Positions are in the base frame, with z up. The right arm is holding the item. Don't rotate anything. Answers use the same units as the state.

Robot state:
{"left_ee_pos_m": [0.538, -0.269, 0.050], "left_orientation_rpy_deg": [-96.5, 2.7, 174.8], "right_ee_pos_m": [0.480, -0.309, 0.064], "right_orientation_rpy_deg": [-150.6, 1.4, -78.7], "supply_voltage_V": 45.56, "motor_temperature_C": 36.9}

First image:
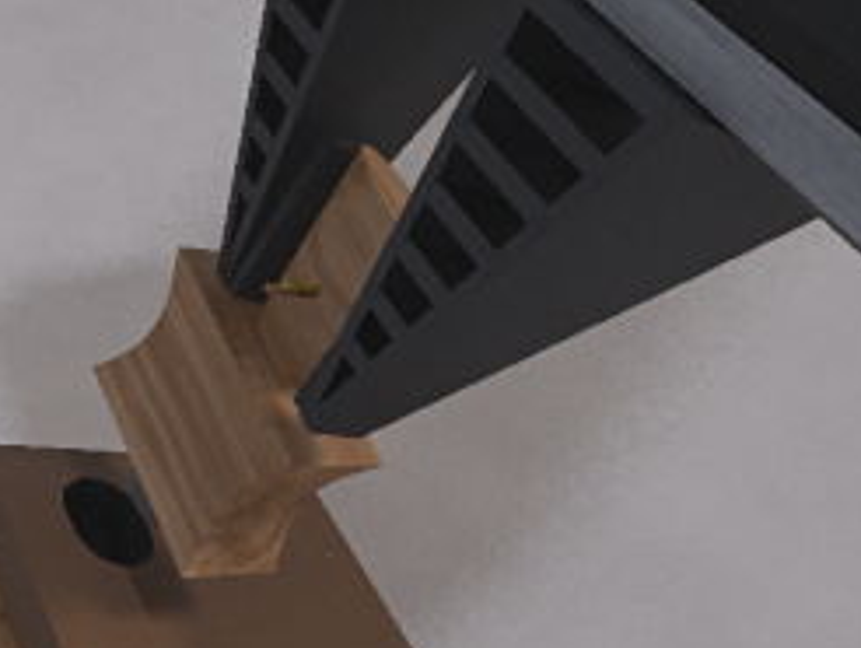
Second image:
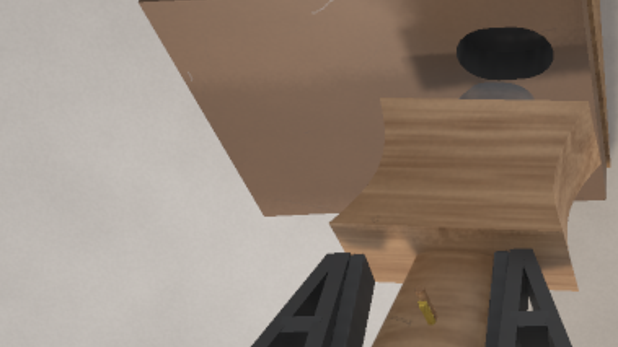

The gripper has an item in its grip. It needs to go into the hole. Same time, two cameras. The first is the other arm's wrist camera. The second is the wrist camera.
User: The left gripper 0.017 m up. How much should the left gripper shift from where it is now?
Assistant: [0.000, 0.000, 0.017]
